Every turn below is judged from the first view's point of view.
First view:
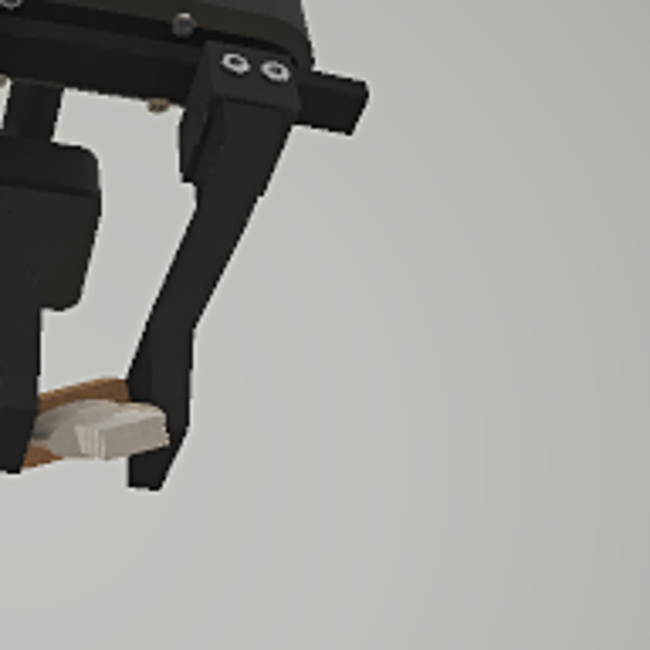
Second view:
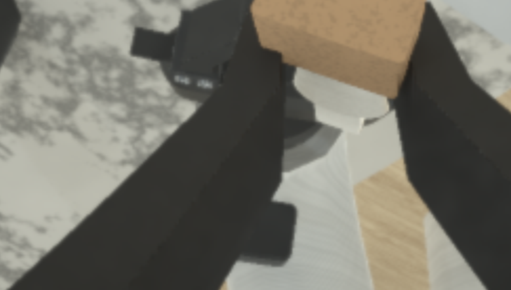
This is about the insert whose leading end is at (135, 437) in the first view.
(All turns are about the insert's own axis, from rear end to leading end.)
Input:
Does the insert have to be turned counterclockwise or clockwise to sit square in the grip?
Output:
Clockwise
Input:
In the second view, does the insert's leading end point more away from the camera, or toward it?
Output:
Away
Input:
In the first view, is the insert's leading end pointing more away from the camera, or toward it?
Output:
Toward
